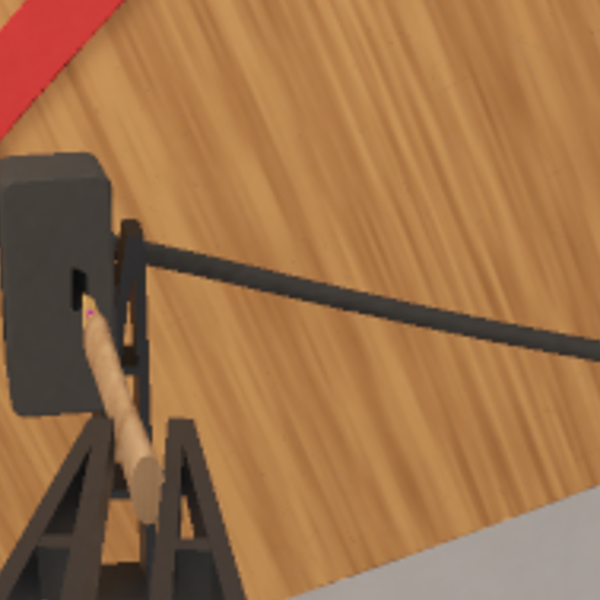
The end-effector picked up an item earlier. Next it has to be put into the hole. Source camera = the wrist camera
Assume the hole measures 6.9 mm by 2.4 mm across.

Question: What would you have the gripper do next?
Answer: It's lined up and straight, so guide it straight in.
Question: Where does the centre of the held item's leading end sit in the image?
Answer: (88,314)
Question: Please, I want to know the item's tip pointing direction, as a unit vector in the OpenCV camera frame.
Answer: [-0.20, -0.37, 0.91]
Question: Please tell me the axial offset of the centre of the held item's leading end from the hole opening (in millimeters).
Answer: 11.4 mm
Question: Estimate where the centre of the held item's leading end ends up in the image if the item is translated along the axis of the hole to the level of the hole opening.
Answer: (80,289)
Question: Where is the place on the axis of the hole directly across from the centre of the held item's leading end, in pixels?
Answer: (87,313)
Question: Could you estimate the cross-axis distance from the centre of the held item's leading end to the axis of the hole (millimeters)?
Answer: 0.1 mm
